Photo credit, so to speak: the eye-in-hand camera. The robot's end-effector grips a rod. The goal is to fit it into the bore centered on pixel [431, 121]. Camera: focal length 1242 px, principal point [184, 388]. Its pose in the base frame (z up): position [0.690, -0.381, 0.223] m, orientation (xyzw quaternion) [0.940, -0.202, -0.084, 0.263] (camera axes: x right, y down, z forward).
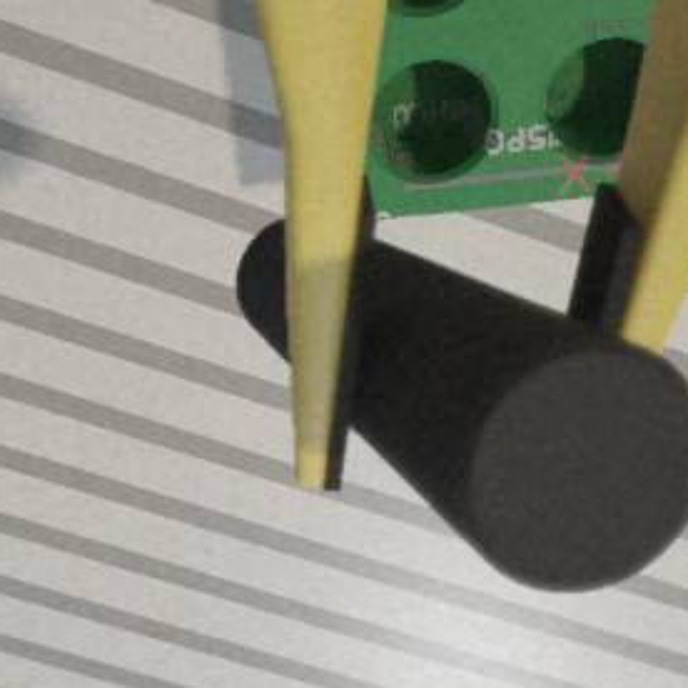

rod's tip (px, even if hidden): [300, 281]
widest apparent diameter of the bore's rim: 124 px
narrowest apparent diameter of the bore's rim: 112 px
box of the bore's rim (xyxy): [371, 62, 492, 178]
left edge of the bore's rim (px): [372, 135]
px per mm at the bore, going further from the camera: 6.5
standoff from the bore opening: 44.9 mm
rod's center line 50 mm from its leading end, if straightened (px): [317, 550]
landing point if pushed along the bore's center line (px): [292, 144]
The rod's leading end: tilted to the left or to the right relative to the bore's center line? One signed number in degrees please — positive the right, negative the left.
-14.5
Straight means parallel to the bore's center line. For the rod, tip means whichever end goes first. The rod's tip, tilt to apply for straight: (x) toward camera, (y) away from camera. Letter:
x
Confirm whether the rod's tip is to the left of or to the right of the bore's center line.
left
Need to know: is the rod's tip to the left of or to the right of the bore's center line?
left
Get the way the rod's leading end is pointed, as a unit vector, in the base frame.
[-0.29, -0.21, -0.93]
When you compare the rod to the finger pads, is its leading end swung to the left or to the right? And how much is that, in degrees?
left, 8.0°
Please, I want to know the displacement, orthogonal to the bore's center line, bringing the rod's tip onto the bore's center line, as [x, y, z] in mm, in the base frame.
[20.0, -5.0, 0.0]
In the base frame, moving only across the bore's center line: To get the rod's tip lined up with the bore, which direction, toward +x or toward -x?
+x
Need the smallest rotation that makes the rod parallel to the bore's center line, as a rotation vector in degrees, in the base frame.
[12, -17, 0]
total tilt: 21.2°
